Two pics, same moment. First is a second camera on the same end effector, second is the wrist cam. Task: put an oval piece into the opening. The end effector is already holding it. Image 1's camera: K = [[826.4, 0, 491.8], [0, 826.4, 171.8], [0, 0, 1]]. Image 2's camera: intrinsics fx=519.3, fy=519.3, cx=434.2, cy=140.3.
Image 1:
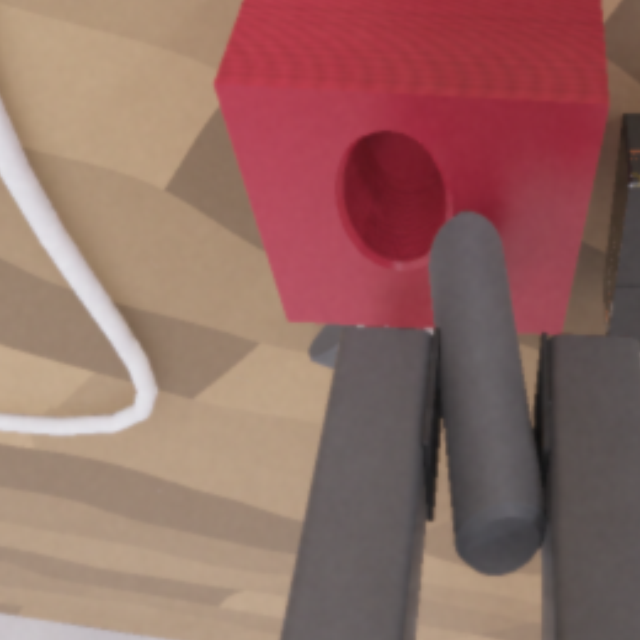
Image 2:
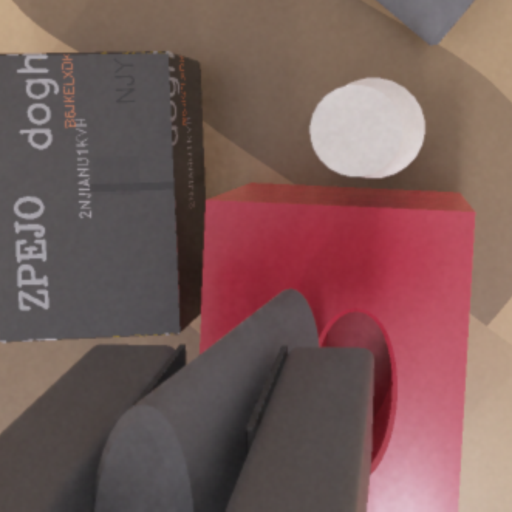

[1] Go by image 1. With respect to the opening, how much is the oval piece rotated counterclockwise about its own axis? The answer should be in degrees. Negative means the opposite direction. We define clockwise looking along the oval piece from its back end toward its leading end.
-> 1.0
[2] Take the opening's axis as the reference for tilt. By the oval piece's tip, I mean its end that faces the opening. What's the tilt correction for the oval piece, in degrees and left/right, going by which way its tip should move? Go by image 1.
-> 9.4° right
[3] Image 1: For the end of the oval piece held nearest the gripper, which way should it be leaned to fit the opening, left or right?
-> left
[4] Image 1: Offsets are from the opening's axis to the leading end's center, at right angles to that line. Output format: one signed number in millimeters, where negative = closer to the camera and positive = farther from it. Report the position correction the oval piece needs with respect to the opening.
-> -7.0
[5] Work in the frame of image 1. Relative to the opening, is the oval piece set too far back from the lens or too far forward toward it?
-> Too far back from the lens, 7.0 mm.
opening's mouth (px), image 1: (394, 208)
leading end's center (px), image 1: (465, 261)
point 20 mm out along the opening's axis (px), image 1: (378, 325)
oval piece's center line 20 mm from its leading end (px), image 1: (481, 380)
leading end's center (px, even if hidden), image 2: (291, 364)
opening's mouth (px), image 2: (351, 397)
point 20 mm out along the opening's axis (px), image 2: (338, 465)
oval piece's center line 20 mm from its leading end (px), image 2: (239, 425)
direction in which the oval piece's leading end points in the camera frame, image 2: [0.10, -0.02, 0.99]
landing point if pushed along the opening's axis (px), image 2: (295, 355)
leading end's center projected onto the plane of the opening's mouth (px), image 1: (467, 241)
